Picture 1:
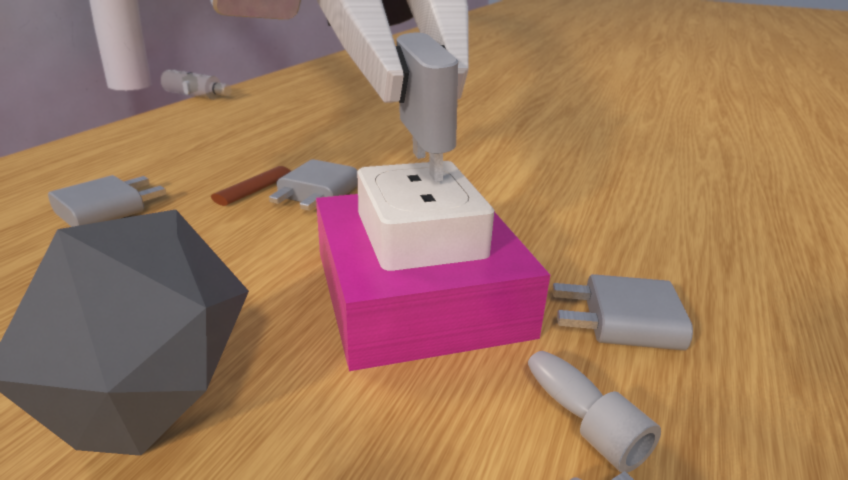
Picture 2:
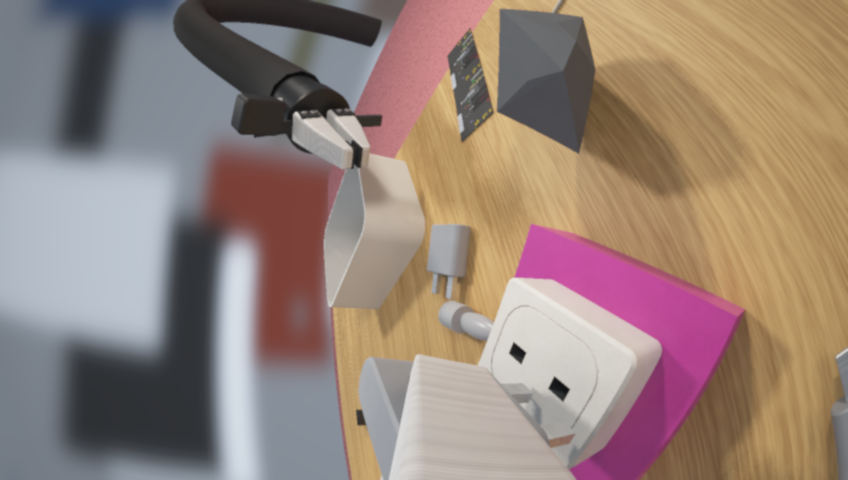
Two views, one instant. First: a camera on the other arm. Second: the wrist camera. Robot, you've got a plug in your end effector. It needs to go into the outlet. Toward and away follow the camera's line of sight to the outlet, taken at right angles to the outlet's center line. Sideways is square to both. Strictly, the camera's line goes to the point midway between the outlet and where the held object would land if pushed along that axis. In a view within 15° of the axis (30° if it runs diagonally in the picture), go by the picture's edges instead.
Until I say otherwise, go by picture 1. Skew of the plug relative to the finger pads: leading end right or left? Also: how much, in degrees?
Right, 5°

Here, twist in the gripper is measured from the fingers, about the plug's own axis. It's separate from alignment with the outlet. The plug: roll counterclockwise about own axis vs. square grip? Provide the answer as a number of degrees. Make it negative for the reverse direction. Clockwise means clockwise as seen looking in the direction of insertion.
5

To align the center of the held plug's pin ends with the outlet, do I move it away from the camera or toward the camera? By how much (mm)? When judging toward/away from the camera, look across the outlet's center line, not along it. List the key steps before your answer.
Picture 1: leading end at (427, 166), outlet at (420, 187)
Picture 2: leading end at (545, 411), outlet at (537, 370)
Let g be the gap along the axis, d the offset away from picture 1's camera, and s the offset to the right in picture 1
s ≈ 2.7 mm
In picture 1 it looks 9.8 mm out along the axis: 0.91 g + 0.4 d = 9.8
In picture 2 it looks 14.0 mm across the axis (down is positive): 0.88 d + 0.48 s = 14.0
Solving: g = 4.4 mm, d = 14.4 mm
Answer: Toward, 14.4 mm

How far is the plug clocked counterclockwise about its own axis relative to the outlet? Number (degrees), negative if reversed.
4

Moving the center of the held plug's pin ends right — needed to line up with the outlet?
No

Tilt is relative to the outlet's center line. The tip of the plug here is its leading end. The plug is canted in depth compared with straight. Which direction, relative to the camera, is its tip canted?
Away from the camera

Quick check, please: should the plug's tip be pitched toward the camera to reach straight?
Yes

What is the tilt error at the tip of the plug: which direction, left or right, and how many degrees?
Right, 3°

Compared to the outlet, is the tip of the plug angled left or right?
Right.

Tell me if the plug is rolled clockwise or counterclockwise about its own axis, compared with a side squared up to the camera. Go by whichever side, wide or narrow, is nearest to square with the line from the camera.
Counterclockwise
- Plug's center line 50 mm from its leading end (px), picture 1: (426, 59)
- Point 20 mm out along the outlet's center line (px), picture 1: (422, 144)
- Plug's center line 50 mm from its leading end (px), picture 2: (395, 418)
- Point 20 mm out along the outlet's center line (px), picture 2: (492, 379)
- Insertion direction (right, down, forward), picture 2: [0.88, 0.11, 0.47]
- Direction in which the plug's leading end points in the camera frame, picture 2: [0.90, 0.23, 0.37]
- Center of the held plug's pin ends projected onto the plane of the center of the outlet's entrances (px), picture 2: (554, 408)
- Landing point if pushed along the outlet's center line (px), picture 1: (427, 175)
